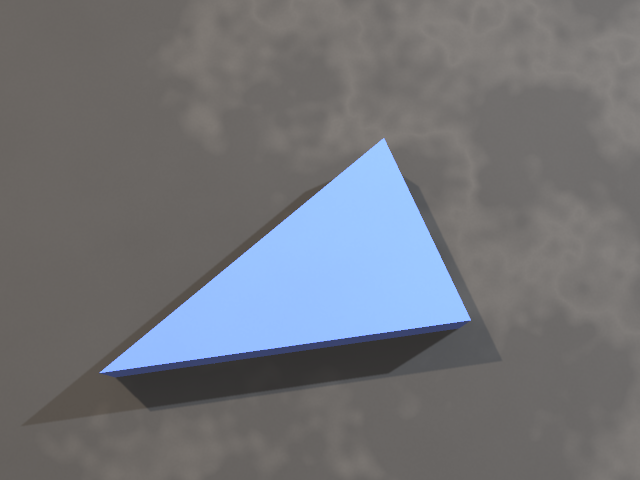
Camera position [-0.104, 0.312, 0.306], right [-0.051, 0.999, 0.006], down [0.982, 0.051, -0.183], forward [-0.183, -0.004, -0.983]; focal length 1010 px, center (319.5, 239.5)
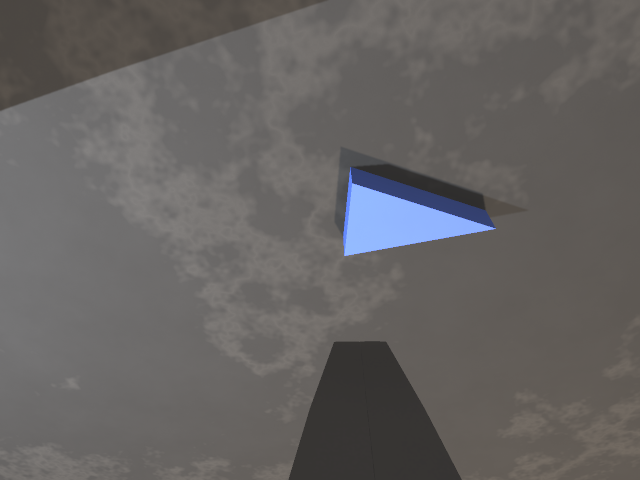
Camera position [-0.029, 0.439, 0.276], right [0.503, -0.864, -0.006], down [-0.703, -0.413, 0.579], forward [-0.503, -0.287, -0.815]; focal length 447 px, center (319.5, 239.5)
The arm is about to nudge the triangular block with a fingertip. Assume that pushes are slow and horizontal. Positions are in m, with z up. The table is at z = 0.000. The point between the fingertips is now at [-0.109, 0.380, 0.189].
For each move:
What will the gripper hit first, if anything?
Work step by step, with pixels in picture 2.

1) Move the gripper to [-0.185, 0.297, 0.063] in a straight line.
Path of the gripper's tip: [359, 346] to [388, 308]
Height above the table: 0.189 m to 0.063 m
Nothing is in the way.
Answer: Nothing
